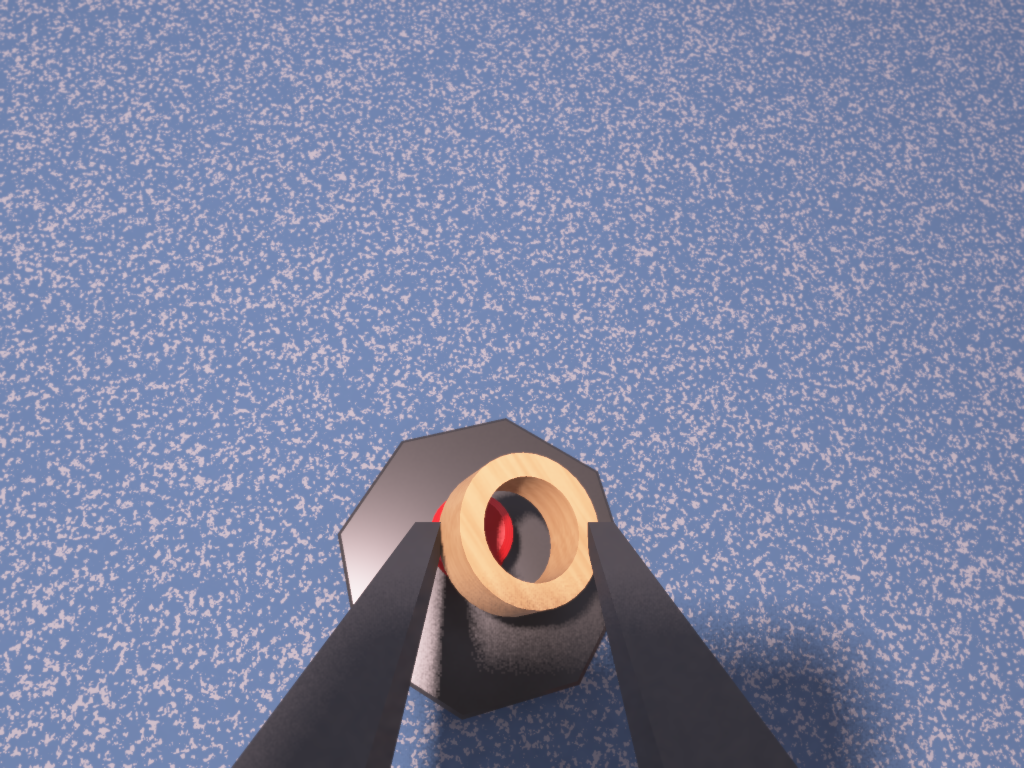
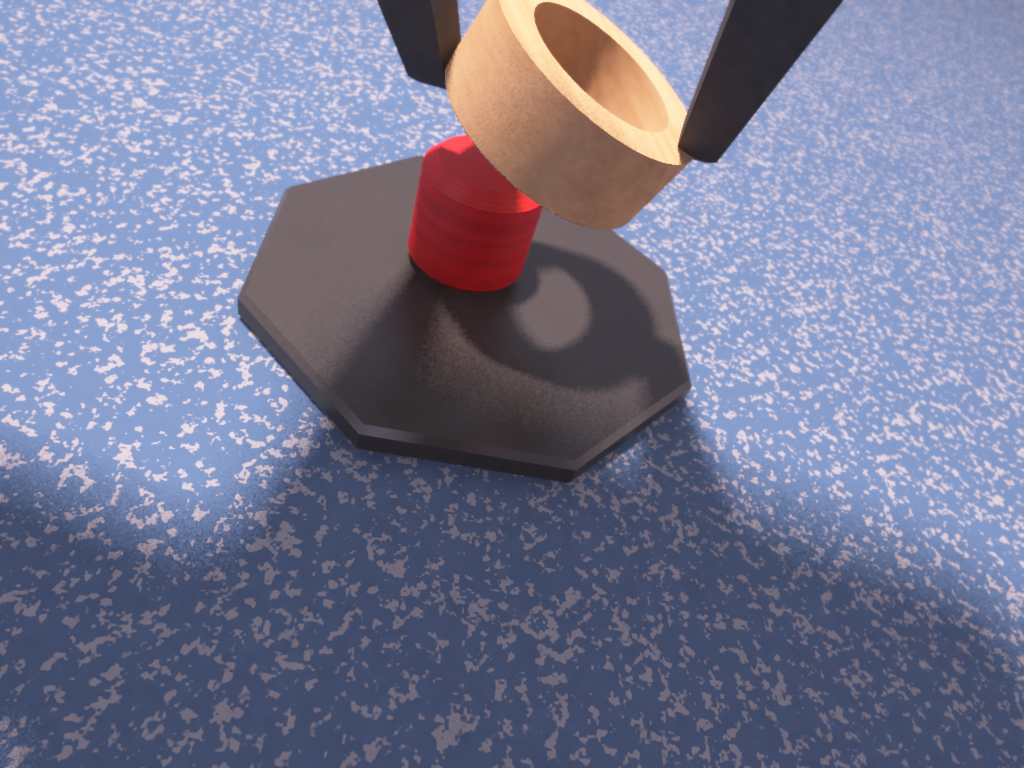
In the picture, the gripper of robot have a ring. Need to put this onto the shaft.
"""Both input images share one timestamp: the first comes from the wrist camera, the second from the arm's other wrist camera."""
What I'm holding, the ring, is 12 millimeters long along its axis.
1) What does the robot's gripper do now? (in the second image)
Tilt the ring's top 20.6° left, pivoting on its bottom. Move the ring 6.6 mm left and 4.3 mm away from the camera. Then guide it straight on.
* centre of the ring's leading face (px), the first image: (506,540)
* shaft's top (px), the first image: (472,530)
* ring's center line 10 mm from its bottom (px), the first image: (528,530)
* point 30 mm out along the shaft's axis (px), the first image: (478,499)
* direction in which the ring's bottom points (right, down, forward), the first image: [-0.44, 0.37, 0.82]
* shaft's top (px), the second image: (489,162)
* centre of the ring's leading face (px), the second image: (545,138)
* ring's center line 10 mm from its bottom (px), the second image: (593,79)
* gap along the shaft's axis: 8.2 mm
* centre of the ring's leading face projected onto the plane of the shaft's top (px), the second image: (529,191)
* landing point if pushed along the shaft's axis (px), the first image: (503,546)

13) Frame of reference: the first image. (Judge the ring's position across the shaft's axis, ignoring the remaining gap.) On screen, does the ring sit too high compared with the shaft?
No

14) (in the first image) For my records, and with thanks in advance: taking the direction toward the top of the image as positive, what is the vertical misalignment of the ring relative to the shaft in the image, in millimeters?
-3.4 mm
